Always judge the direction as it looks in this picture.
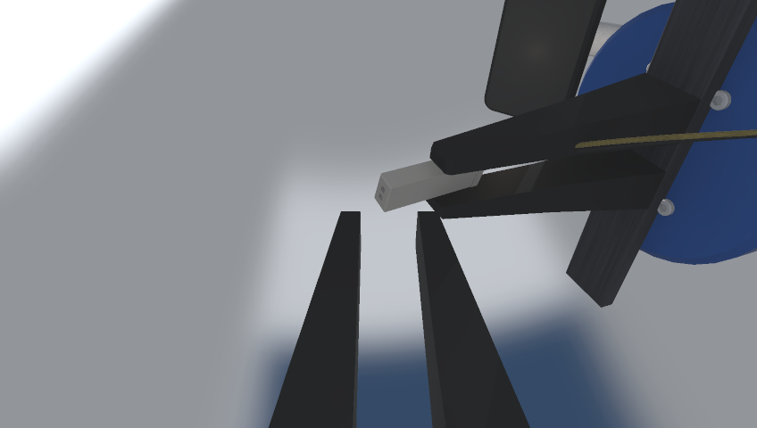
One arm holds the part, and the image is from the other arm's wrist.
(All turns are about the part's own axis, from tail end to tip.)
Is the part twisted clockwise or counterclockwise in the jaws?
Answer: clockwise
